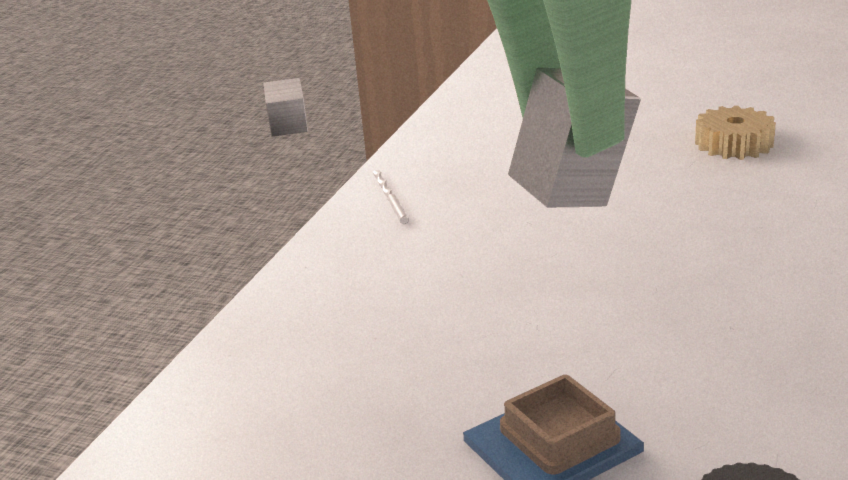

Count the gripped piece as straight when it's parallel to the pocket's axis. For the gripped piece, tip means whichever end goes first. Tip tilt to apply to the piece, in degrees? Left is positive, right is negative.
-16.1°
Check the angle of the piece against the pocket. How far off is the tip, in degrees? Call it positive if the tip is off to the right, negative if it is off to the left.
-16.1°
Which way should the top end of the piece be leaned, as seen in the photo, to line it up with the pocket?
Left
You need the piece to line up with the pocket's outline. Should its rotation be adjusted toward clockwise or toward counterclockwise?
It should be adjusted toward counterclockwise.
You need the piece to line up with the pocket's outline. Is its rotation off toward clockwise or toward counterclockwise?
It's off toward clockwise.
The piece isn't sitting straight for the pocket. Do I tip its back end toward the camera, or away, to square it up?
Toward
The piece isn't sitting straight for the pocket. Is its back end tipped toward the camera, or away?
Away
